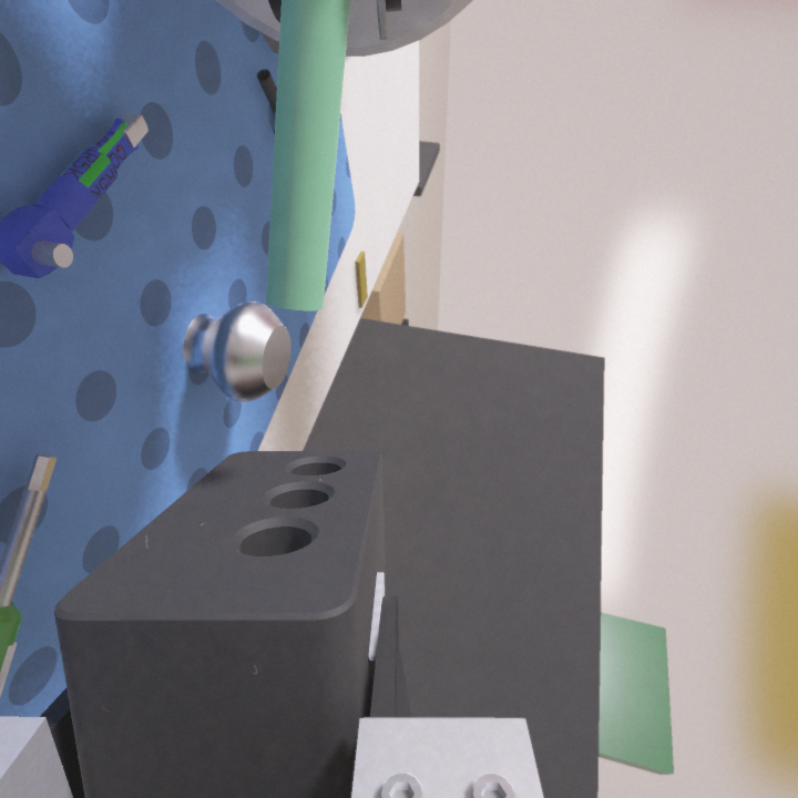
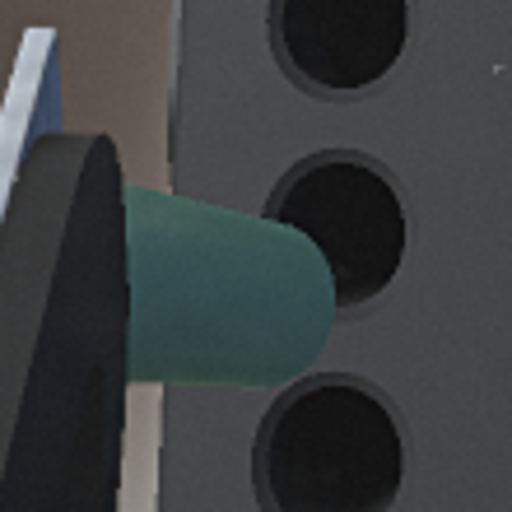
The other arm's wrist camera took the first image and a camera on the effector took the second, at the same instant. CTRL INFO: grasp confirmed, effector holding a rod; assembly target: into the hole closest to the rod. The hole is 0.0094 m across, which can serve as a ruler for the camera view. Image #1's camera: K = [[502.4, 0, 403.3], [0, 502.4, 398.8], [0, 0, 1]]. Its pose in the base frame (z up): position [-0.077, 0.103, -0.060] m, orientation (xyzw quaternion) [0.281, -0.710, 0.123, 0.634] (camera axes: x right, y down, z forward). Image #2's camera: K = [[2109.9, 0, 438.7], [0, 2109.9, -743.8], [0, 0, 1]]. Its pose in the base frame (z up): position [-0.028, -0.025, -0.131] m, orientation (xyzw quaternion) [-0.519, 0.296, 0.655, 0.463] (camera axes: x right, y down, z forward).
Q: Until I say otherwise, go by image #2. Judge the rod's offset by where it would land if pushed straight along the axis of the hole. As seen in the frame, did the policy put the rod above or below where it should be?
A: Below
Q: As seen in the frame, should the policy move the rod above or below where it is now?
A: Above
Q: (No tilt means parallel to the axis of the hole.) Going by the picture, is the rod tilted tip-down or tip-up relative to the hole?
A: tip-down
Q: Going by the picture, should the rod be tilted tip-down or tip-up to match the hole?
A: tip-up
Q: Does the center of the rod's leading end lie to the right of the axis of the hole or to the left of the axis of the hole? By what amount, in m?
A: 0.0006 m left
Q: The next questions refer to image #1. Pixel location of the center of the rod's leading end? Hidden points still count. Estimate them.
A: [294, 304]
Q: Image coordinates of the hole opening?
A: [299, 494]
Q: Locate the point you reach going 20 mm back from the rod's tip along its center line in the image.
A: [304, 163]
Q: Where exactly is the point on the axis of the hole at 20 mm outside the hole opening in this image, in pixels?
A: [292, 371]
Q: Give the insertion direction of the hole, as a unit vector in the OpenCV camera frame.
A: [0.01, 0.98, 0.20]
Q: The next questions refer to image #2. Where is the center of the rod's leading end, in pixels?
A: [263, 303]
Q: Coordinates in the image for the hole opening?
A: [338, 234]
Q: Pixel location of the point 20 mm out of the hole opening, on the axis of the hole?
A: [298, 257]
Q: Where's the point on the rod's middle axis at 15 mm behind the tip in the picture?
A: [175, 290]
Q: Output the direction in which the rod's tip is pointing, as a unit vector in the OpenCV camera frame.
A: [0.23, 0.47, 0.85]
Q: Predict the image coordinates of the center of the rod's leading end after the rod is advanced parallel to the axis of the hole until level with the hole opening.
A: [330, 260]
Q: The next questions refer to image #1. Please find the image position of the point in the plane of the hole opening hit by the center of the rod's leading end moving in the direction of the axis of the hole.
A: [305, 490]
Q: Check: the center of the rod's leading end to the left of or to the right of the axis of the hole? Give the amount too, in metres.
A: 0.0009 m right
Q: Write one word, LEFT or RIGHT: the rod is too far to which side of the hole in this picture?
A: RIGHT
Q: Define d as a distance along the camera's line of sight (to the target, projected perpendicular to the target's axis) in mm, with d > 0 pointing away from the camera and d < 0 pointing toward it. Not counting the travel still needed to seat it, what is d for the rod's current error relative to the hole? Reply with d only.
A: 1.5
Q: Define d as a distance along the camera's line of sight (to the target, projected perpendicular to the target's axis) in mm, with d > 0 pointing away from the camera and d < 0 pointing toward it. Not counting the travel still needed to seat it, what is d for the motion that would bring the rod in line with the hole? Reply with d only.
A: -1.5
